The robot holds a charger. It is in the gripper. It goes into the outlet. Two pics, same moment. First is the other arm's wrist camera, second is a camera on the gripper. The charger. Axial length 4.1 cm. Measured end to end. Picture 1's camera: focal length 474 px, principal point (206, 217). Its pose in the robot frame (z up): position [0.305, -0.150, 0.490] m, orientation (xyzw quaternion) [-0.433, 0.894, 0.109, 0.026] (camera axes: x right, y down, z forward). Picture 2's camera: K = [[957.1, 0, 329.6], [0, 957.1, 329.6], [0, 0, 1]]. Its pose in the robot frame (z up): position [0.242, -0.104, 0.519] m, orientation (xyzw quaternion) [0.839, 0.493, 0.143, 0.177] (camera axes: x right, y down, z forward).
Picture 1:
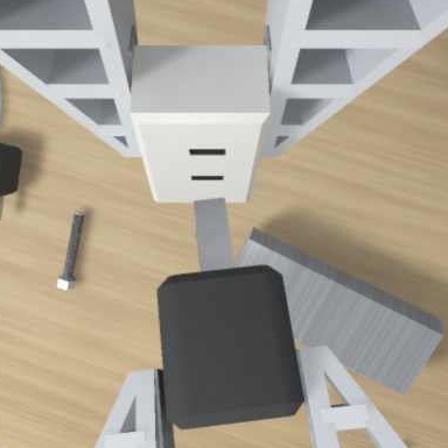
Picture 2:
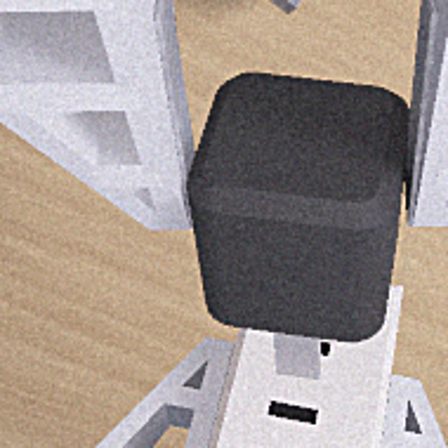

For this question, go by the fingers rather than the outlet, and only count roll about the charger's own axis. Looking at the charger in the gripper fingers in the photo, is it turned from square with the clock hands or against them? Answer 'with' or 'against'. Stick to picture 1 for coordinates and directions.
with
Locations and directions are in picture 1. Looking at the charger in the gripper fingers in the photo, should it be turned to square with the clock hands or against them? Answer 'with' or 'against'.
against
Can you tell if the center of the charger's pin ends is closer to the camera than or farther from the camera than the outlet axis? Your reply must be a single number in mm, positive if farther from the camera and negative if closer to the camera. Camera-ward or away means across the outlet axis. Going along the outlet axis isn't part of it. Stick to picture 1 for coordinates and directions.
0.5
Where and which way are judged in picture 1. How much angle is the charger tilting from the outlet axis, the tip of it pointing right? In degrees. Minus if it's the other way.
-6.6
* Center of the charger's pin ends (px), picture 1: (208, 211)
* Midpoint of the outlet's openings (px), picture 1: (207, 165)
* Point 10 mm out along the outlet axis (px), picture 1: (207, 208)
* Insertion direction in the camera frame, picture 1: [0.00, -0.94, 0.34]
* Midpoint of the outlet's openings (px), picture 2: (300, 377)
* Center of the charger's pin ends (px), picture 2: (305, 338)
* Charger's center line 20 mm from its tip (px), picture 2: (304, 252)
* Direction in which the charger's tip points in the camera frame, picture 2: [-0.01, 0.57, 0.82]
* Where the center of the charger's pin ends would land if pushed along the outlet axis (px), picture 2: (298, 375)
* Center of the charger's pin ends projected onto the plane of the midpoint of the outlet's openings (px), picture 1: (208, 166)
